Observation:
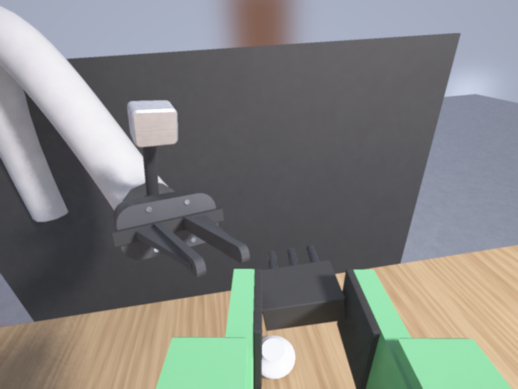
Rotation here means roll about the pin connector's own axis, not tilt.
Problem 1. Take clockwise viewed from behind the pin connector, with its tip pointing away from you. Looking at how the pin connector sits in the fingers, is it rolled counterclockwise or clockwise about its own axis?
Counterclockwise

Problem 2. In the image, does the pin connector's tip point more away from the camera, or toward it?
Away

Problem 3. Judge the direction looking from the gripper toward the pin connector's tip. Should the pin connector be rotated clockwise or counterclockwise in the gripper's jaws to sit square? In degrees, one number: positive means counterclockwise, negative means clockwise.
-9.9
